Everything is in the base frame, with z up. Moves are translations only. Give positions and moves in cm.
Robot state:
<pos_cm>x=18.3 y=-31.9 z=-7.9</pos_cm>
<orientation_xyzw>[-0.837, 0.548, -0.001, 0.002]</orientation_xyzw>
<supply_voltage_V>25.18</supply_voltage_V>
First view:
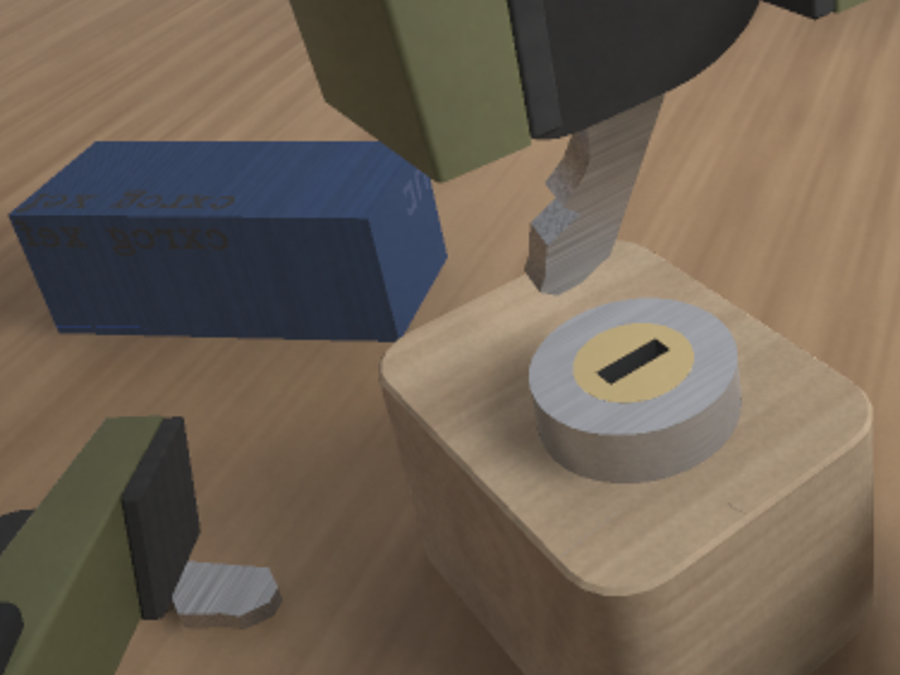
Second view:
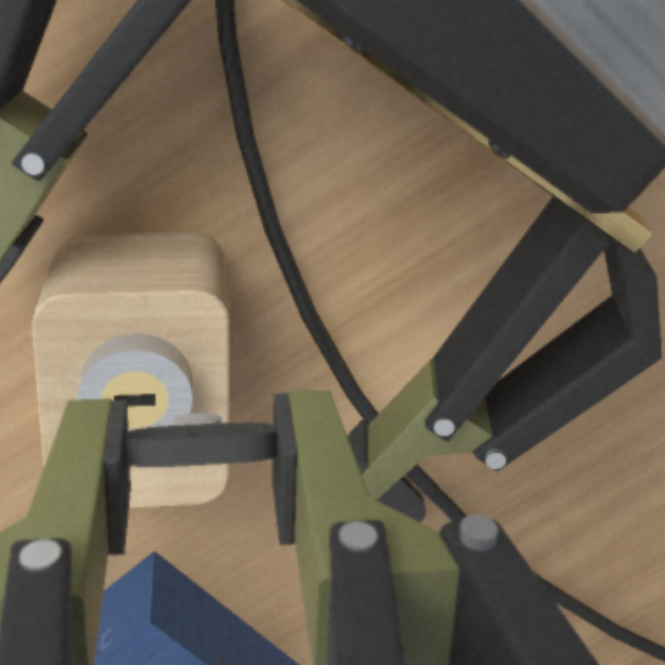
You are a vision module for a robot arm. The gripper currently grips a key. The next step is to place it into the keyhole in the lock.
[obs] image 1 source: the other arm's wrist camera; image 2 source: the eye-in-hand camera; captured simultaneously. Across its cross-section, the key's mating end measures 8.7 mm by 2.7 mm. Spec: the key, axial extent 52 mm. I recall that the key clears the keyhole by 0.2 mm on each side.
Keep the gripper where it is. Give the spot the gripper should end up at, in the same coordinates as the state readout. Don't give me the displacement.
x=18.3 y=-31.9 z=-7.9

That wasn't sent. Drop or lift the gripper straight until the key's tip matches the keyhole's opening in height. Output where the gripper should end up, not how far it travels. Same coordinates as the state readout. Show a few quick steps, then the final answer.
Now at x=18.3 y=-31.9 z=-7.9
Move by x=0.0 y=0.0 z=-2.5
x: 18.3 + 0.0 = 18.3
y: -31.9 + 0.0 = -31.9
z: -7.9 - 2.5 = -10.4
Final answer: x=18.3 y=-31.9 z=-10.4
